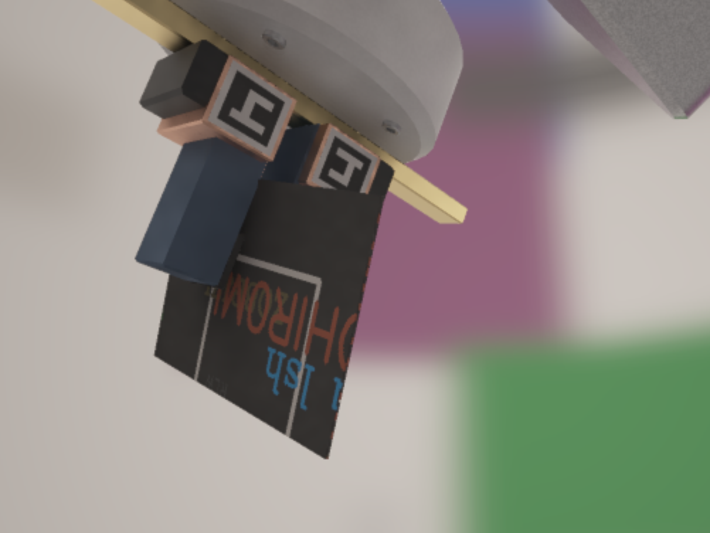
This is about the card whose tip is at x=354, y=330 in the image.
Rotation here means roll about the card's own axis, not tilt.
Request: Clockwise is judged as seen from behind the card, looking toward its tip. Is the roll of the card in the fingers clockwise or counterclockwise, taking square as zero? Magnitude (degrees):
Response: 12 deg clockwise

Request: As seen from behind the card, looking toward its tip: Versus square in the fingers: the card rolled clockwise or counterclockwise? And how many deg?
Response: 12 deg clockwise

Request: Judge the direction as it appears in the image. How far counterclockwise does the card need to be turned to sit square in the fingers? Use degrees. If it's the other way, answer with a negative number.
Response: -12

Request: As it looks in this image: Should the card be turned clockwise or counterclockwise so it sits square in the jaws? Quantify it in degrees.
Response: 12 deg clockwise
